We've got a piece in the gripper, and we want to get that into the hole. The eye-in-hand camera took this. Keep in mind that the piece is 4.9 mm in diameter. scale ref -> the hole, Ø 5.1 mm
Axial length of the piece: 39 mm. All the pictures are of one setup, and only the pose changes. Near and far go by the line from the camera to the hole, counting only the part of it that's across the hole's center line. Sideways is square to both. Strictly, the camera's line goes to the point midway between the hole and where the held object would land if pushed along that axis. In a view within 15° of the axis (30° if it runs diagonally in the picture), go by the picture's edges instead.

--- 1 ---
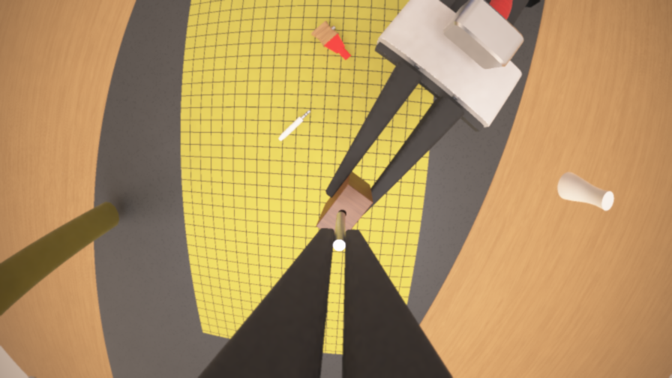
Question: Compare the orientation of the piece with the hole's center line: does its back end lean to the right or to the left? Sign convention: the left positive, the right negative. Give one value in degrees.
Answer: -2.4
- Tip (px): (340, 216)
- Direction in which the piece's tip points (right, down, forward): [0.02, -0.20, 0.98]

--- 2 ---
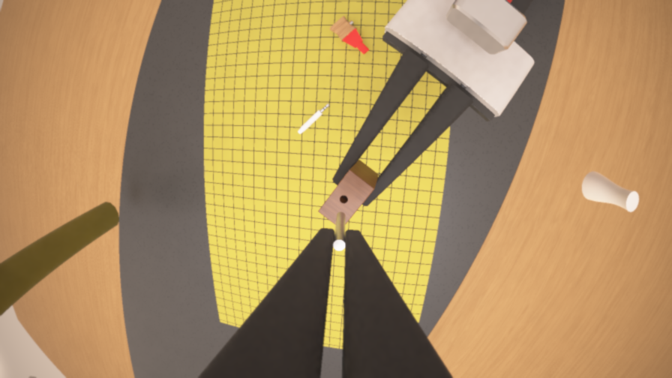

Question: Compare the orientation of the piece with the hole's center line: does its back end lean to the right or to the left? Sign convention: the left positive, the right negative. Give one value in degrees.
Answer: -7.9

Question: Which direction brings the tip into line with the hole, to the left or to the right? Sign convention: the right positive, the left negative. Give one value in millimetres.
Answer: -4
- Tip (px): (340, 216)
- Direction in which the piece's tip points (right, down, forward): [0.02, -0.20, 0.98]

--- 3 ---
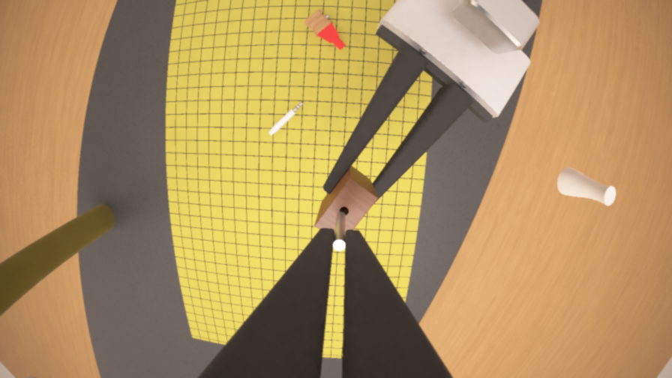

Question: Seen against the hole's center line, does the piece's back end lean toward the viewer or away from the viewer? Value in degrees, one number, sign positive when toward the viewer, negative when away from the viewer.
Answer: 0.0

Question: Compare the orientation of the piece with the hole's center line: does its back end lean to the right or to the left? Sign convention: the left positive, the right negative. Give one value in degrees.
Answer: 0.0

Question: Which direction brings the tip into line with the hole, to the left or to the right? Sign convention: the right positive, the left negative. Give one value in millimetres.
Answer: 2
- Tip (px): (340, 216)
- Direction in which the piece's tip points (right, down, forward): [0.02, -0.20, 0.98]

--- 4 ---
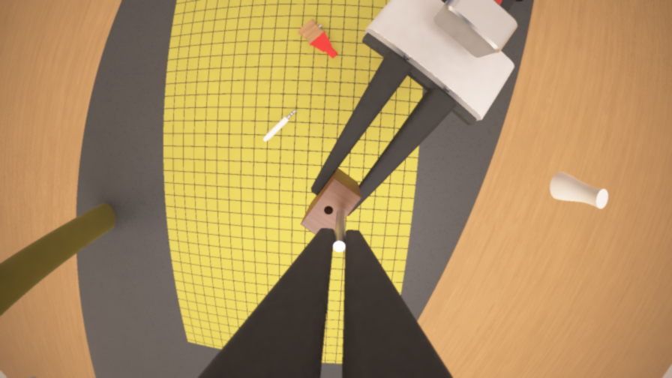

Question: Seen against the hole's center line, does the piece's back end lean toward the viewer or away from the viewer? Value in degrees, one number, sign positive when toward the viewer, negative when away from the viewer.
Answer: -4.9

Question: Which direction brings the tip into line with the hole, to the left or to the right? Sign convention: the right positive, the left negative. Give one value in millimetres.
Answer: -7
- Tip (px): (341, 213)
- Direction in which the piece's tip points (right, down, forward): [0.02, -0.25, 0.97]

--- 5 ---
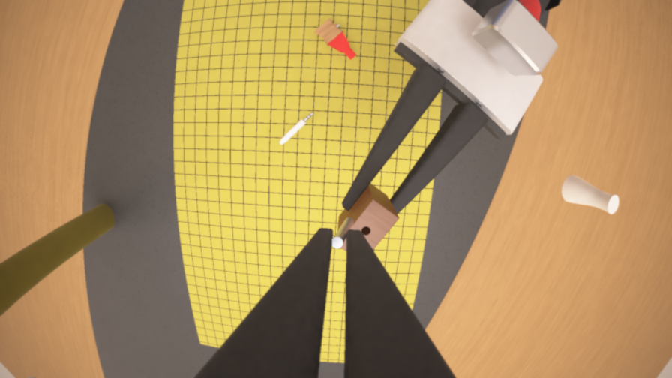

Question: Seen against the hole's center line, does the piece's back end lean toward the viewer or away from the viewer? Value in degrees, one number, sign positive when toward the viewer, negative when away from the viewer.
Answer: 7.2

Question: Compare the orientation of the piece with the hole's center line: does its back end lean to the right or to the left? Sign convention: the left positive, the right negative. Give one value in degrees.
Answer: 7.2

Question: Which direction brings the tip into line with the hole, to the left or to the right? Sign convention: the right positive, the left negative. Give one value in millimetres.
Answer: 9
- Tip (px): (349, 221)
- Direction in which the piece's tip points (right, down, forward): [0.16, -0.09, 0.98]

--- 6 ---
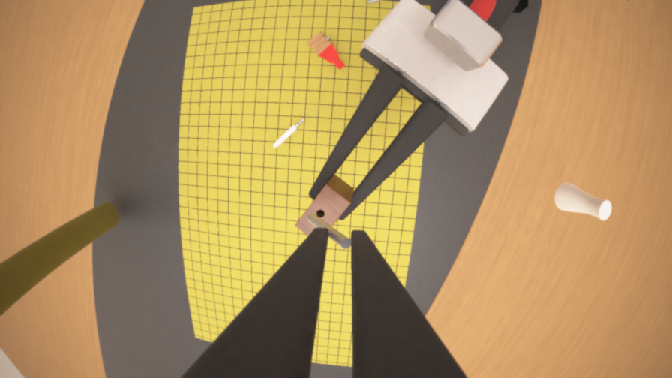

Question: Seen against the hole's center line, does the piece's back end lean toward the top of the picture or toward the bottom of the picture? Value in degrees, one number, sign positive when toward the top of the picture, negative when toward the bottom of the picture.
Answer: -2.6

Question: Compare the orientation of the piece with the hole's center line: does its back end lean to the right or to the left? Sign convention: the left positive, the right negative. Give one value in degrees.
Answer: -32.1

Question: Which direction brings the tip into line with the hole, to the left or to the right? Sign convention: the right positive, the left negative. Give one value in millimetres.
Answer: 1
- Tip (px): (311, 217)
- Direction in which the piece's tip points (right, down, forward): [-0.46, -0.17, 0.87]
